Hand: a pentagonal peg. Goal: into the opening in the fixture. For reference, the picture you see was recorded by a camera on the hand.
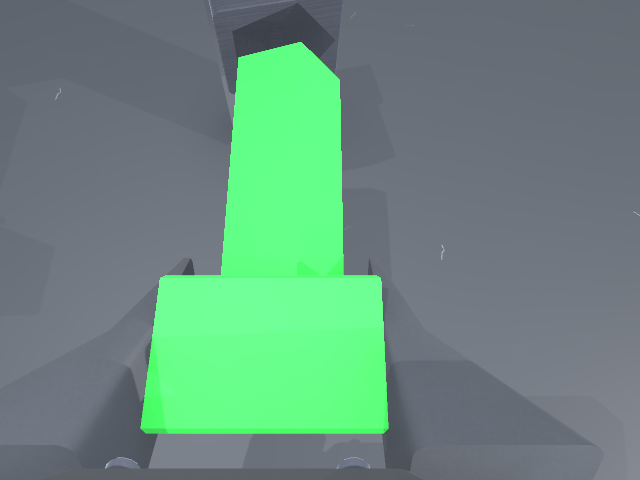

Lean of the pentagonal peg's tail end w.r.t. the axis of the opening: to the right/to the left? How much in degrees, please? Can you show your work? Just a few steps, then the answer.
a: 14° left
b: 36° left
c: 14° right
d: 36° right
Tip at [286, 80]
50 mm back along its center line: [282, 205]
If it were straight, that would be at [320, 202]
The difference has a component of 36.6 px to the left
At about 3.08 px/mm, that's 36.6 / 3.08 = 11.9 mm
Its tail end leans asin(11.9 / 50) = 14° that way, so its tip points to the right
So: a

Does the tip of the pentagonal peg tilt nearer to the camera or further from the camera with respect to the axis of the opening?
Further

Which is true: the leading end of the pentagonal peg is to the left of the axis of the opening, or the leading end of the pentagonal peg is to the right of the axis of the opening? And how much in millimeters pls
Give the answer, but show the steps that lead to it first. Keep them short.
Tip at [286, 80], opening at [281, 49]
Gap along the axis ≈ 13.9 mm
Pushed straight in, it lands at [278, 50]
Its miss has a component of 3.2 px to the left
Scale that way ≈ 2.69 px/mm
Offset = 3.2 / 2.69 = 1.2 mm
So: Left, 1.2 mm

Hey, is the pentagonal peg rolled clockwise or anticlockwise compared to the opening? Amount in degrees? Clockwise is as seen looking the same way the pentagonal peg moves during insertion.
Anticlockwise, 2°
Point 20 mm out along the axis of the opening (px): [293, 92]
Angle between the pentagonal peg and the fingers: 38°
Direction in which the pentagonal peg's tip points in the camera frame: [0.00, -0.93, 0.37]
